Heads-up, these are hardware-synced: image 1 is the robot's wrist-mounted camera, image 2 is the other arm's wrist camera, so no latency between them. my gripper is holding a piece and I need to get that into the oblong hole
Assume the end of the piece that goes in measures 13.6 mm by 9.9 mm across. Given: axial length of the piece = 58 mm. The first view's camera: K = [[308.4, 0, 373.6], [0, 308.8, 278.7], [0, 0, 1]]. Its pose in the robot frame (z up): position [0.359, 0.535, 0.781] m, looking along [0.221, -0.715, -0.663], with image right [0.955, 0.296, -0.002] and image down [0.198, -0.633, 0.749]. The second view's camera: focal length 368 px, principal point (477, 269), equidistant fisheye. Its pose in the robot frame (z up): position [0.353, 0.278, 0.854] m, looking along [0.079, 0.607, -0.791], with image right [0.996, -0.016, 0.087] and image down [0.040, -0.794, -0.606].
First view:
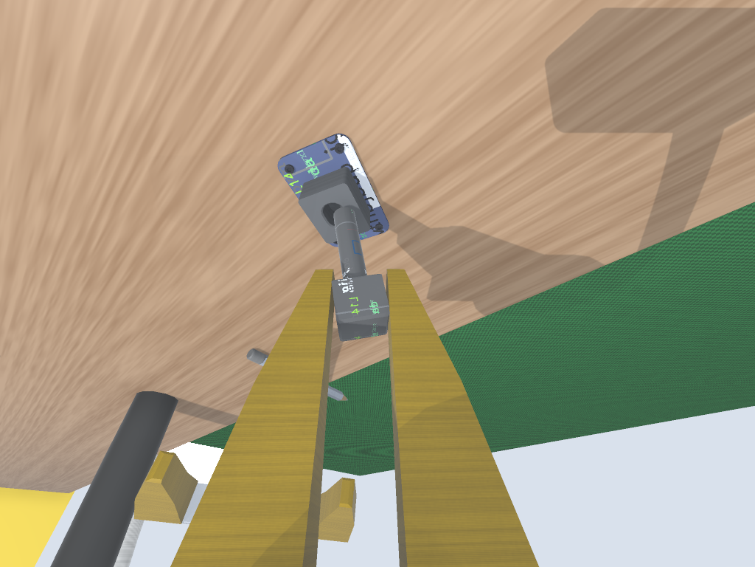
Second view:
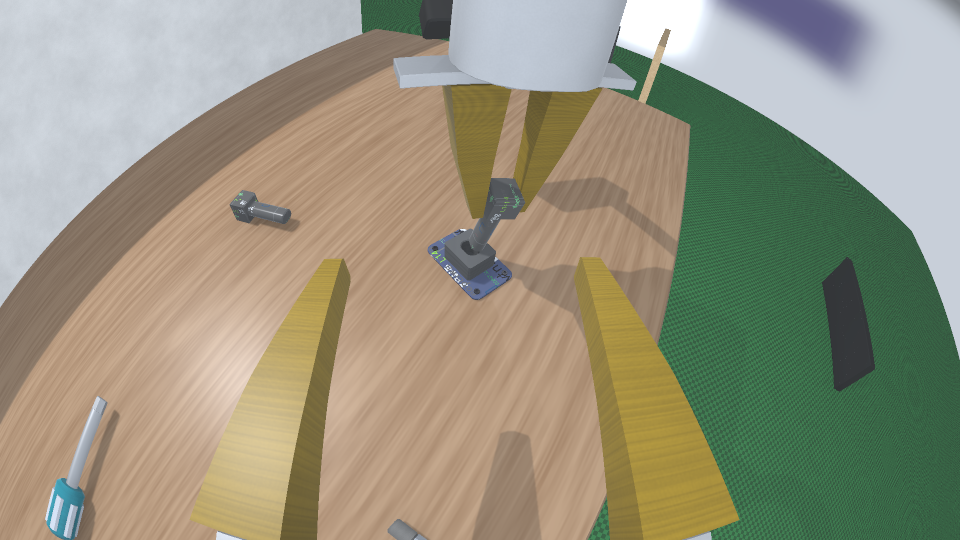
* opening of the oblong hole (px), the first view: (335, 216)
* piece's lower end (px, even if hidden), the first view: (344, 216)
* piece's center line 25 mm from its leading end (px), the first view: (351, 259)
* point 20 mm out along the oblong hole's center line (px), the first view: (331, 244)
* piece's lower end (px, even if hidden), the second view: (475, 244)
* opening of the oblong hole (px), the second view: (470, 247)
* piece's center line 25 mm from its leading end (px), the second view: (487, 222)
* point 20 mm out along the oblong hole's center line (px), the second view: (472, 227)
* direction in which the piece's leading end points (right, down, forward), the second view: [-0.31, 0.50, 0.81]
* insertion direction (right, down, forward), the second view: [-0.09, 0.61, 0.79]
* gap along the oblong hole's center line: 1.4 mm
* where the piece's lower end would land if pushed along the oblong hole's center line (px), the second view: (475, 245)
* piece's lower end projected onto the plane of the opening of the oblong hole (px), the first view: (344, 214)
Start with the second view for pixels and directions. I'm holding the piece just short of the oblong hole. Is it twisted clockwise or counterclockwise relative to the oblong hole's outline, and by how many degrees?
Clockwise, 23.0 degrees.
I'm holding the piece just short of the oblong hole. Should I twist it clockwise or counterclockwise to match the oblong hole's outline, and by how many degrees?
Counterclockwise, 23.0 degrees.
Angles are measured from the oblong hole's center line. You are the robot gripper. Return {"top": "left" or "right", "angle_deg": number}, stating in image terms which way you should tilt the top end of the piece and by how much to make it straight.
{"top": "left", "angle_deg": 13.3}
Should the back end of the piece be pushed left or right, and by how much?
Left, 13.3°
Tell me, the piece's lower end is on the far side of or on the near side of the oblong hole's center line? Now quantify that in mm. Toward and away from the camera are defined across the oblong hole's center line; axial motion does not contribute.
2.6 mm to the far side
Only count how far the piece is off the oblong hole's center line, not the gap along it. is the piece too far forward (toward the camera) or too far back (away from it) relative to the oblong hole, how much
too far back, 2.6 mm
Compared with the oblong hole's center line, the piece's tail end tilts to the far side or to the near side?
near side
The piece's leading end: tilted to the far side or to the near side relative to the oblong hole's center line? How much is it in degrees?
4.8 degrees to the far side
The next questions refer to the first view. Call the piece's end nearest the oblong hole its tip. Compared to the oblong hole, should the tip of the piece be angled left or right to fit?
Right.
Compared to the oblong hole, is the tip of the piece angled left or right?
Left.
